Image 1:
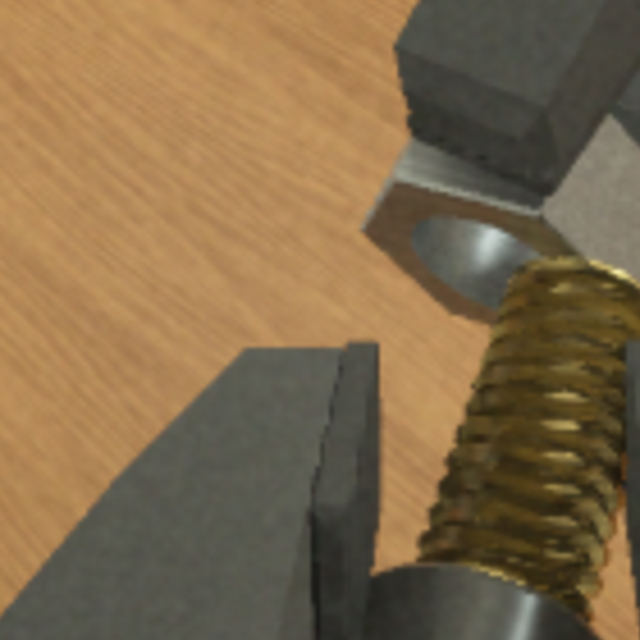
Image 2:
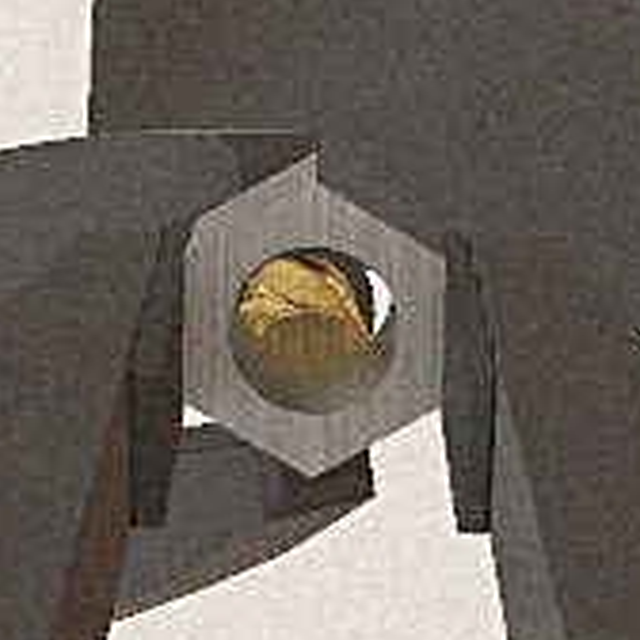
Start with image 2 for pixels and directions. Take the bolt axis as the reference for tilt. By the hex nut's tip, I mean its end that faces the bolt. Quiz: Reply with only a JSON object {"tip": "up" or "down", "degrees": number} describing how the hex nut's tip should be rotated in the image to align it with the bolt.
{"tip": "down", "degrees": 6.5}

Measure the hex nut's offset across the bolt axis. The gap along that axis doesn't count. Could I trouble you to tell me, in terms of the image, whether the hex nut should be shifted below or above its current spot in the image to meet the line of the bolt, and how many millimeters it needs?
Below, 7.9 mm

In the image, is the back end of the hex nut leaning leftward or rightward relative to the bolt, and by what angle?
Leftward, 3.2°

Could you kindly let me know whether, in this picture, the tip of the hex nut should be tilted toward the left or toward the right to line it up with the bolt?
The tip should be tilted toward the left.

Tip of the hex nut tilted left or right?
Right
